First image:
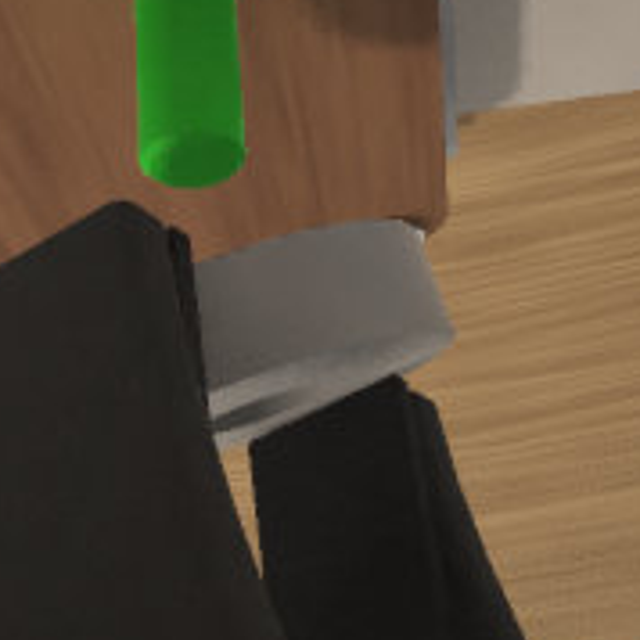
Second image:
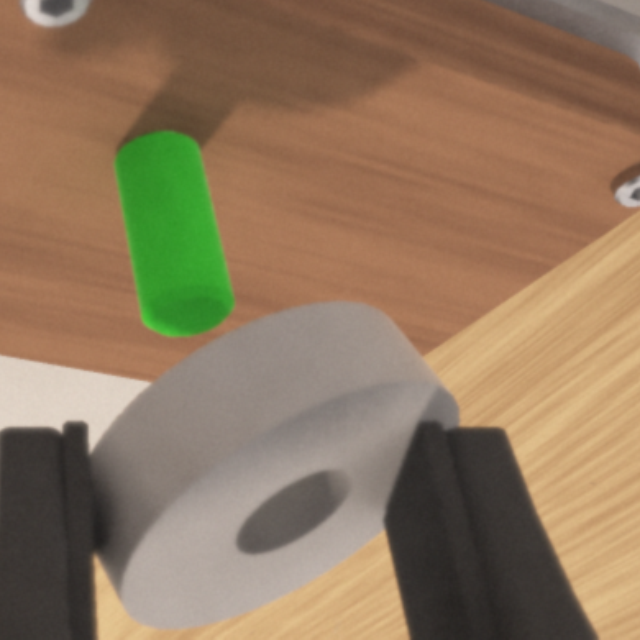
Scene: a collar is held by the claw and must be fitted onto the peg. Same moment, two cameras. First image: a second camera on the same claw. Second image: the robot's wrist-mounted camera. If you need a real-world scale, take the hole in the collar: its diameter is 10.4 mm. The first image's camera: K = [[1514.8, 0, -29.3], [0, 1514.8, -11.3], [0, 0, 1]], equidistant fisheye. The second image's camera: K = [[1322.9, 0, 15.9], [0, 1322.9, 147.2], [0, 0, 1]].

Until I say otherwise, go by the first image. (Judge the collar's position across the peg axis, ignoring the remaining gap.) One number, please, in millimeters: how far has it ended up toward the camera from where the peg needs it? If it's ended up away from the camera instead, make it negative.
-1.1 mm

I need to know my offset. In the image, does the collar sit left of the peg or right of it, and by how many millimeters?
Right of it, 1.8 mm

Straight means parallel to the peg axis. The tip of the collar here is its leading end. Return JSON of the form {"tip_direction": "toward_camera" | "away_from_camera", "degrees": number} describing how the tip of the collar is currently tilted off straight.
{"tip_direction": "toward_camera", "degrees": 11}

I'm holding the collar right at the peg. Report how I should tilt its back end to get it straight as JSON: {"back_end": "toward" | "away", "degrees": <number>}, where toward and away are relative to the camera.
{"back_end": "toward", "degrees": 11}

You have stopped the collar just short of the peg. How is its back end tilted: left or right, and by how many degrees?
Right, 17°

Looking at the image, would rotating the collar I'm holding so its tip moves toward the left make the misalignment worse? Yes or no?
Yes
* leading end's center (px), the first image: (222, 306)
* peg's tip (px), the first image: (192, 167)
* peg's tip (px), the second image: (189, 317)
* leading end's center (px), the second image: (239, 429)
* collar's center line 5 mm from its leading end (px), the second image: (272, 479)
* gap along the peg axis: 11.0 mm
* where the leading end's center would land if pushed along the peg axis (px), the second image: (213, 310)
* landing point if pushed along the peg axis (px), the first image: (216, 173)
